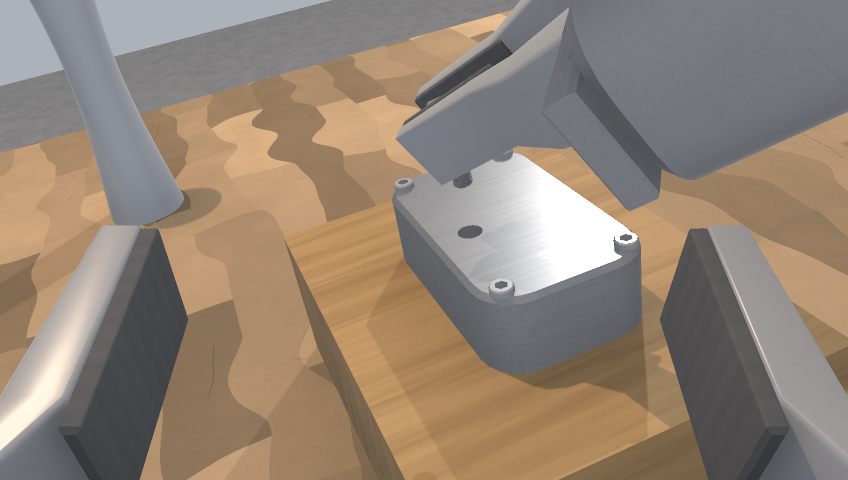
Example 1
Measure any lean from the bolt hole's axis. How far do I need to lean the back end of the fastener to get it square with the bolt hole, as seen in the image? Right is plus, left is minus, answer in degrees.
5°

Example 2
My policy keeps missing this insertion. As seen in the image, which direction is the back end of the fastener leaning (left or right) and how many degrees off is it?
Left, 5 degrees

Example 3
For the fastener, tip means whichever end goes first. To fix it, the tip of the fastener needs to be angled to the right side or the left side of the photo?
It needs to be angled to the left side.

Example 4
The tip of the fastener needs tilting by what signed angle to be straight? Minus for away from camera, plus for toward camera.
+9°

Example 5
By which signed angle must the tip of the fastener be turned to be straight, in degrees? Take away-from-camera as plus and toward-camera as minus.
-9°

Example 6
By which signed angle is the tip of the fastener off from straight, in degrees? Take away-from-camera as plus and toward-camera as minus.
+9°
